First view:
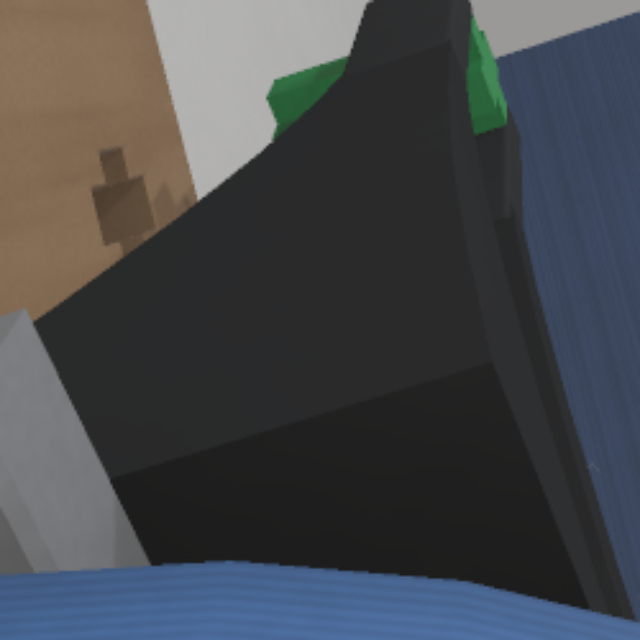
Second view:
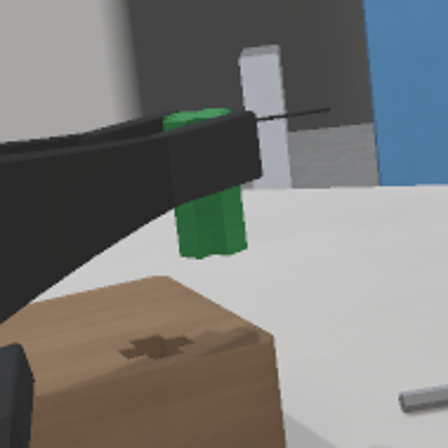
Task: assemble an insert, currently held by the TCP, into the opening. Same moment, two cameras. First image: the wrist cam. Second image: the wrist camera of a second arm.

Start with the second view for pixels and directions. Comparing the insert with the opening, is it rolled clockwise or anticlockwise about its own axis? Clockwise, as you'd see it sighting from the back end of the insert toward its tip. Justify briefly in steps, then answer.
Across its tip, its midline runs from (190, 258) to (236, 241)
Matched to the opening, that would run from (182, 256) to (243, 242)
So it's rolled about 23° anticlockwise
Final answer: Anticlockwise

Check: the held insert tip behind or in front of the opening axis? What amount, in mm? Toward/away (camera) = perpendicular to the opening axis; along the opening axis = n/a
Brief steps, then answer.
The second view: tip at (213, 249), opening at (156, 346)
The first view: tip at (289, 134), opening at (126, 209)
Let g be the gap along the axis, d the offset away from the second view's camera, and s the offset to the right in the second view
s ≈ 15.5 mm
In the second view it looks 20.1 mm out along the axis: 0.95 g + 0.31 d - 0.01 s = 20.1
In the first view it looks -3.0 mm across the axis (down is positive): -0.94 d + 0.35 s = -3.0
Solving: g = 18.4 mm, d = 9.0 mm
Final answer: Behind, 9.0 mm

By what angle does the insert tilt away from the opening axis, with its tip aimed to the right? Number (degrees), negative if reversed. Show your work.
Tip at (213, 249)
30 mm back along its center line: (197, 119)
If it were straight, that would be at (197, 119)
The difference has a component of 0.0 px to the right
At about 4.52 px/mm, that's 0.0 / 4.52 = 0.0 mm
Its back end leans asin(0.0 / 30) = 0° that way
Final answer: 0

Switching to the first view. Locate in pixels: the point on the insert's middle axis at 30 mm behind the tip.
(482, 71)

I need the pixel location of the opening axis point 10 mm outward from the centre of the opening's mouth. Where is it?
(196, 186)

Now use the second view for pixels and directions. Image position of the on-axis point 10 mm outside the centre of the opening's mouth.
(150, 303)

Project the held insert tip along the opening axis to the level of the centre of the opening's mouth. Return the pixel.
(222, 325)

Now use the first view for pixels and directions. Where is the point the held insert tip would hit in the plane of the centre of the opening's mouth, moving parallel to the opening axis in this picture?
(173, 171)
